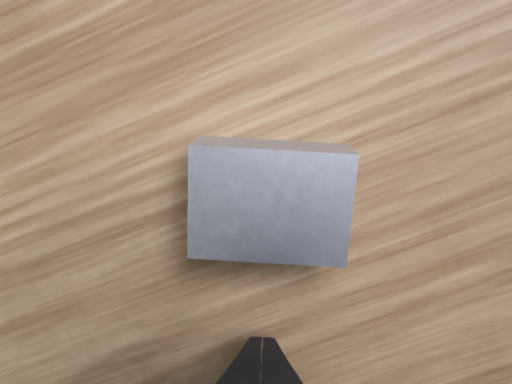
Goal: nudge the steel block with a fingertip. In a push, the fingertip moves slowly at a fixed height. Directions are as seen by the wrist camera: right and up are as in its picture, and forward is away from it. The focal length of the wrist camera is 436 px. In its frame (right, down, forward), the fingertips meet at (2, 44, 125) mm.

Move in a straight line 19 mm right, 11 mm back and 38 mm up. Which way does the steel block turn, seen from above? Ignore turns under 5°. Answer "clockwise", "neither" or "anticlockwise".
anticlockwise

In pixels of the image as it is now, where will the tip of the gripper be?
(335, 214)

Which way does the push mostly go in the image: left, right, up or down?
up

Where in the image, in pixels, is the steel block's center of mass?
(269, 199)

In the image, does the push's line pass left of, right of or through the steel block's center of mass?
Right of it

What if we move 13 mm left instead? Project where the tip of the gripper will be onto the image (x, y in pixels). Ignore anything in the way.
(215, 344)
